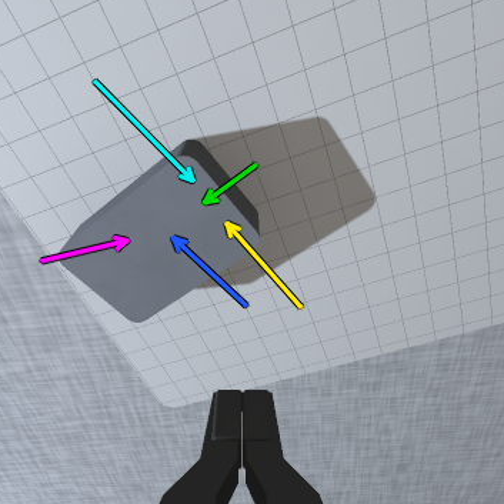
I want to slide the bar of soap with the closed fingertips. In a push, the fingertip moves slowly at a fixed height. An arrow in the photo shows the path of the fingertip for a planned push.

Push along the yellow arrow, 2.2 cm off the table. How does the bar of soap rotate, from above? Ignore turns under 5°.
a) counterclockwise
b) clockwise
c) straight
a
